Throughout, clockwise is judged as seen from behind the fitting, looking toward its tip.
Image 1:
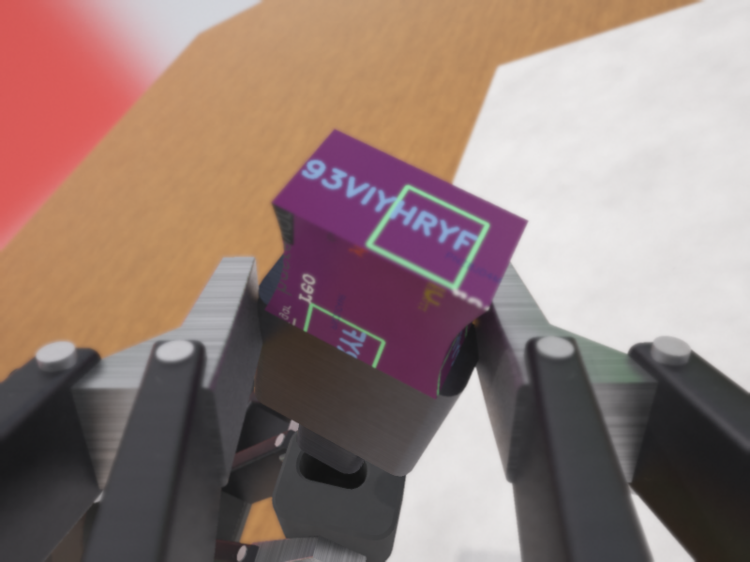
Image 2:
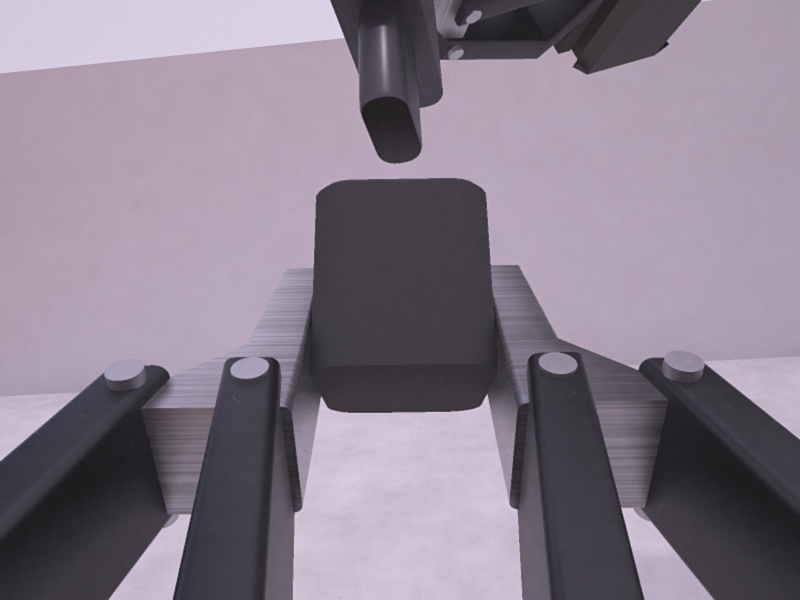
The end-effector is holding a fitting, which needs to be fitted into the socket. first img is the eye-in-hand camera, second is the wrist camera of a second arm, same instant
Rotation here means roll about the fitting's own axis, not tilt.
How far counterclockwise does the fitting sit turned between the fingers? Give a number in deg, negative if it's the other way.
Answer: -27
